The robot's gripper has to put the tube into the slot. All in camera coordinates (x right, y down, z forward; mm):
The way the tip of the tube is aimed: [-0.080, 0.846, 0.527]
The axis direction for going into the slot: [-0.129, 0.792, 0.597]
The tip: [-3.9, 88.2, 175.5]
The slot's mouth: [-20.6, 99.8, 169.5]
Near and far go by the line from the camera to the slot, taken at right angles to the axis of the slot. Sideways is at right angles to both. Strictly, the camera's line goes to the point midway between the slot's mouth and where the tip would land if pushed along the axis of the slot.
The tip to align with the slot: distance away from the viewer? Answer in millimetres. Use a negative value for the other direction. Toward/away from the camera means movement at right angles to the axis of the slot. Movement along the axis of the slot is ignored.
-14
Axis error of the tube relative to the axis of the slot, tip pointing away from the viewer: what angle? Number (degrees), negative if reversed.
-5
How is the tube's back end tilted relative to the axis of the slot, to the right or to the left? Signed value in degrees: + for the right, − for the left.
-3
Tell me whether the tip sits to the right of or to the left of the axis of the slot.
right
